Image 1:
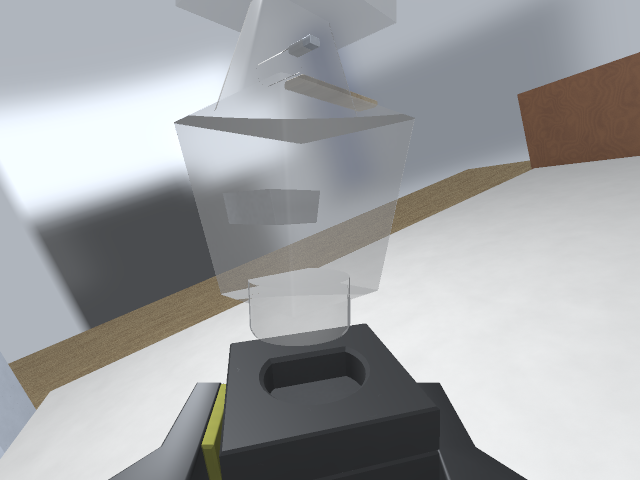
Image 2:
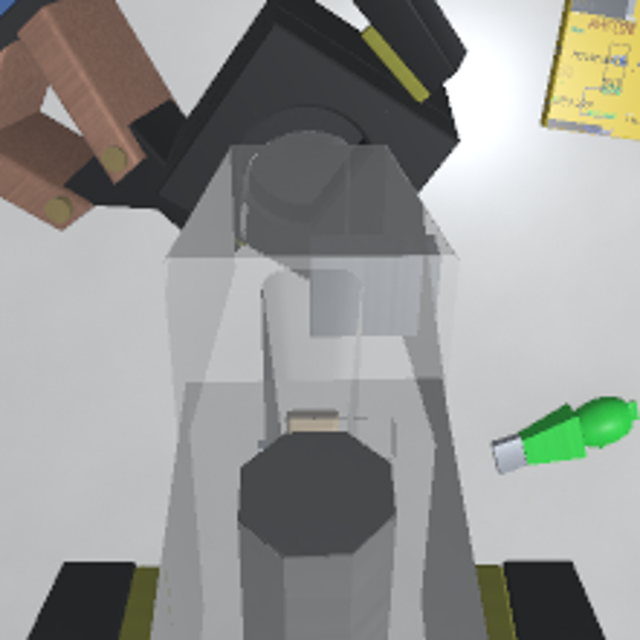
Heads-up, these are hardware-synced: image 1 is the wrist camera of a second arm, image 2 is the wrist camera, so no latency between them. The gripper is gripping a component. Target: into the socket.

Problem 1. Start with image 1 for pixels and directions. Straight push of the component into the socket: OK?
No. Tilt the component's rear end 2 degrees left and 5 degrees toward the camera, pivoting on its tip. Roll it 33 degrees clockwise, as seen from its rear end. Shift the component 0.2 cm right and 0.1 cm away from the camera. Then guide it straight in.
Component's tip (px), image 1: (300, 327)
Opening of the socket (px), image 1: (314, 368)
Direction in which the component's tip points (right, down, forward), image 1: [0.02, 1.00, 0.09]
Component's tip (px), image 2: (308, 184)
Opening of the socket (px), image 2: (306, 168)
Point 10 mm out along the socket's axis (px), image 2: (304, 199)
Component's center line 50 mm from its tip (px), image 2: (313, 448)
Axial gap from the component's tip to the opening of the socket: 1.0 cm
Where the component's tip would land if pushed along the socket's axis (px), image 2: (310, 155)
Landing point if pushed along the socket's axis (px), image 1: (304, 372)
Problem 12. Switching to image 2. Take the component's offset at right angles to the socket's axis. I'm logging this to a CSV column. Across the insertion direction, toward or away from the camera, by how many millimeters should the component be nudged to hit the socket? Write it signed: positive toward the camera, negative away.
-2
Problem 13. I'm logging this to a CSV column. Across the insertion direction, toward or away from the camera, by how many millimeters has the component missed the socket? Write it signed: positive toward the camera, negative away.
2
